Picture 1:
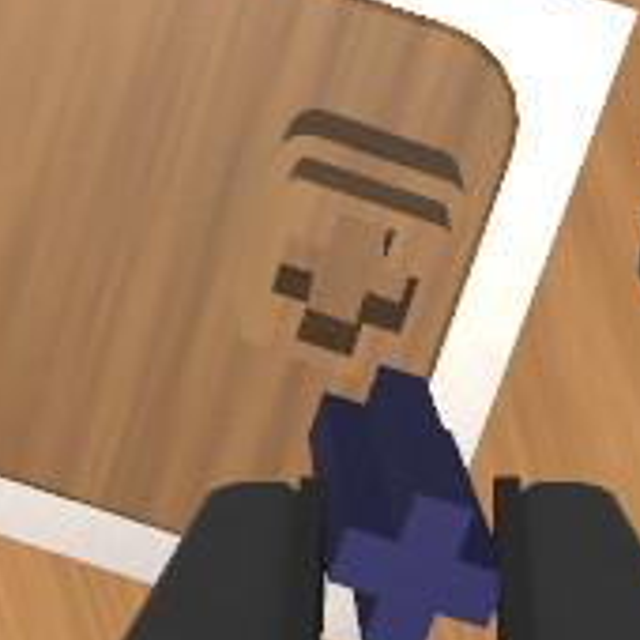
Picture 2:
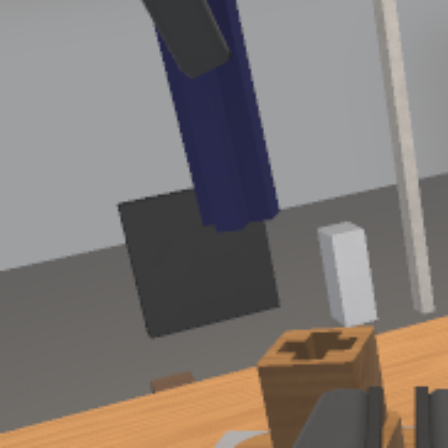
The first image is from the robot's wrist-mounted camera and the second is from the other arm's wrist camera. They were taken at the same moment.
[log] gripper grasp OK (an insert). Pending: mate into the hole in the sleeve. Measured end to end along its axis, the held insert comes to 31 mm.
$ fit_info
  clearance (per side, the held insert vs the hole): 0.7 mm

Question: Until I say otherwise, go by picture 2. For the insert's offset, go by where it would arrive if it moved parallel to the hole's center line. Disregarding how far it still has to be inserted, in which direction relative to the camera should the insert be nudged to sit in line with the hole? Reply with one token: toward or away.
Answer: away

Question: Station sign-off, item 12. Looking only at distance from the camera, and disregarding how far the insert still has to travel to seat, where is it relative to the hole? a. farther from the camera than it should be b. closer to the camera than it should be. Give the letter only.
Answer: b

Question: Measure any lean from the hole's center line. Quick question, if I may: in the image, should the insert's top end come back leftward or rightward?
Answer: It should come back 2° rightward.

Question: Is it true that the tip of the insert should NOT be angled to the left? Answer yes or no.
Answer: no

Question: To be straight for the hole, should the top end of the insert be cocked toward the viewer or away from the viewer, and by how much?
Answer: Away from the viewer, 5°

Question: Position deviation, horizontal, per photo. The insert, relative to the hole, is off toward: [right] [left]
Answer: Left

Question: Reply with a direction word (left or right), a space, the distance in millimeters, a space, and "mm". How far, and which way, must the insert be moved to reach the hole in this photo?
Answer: right 7 mm

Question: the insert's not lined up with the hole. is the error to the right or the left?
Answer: to the left
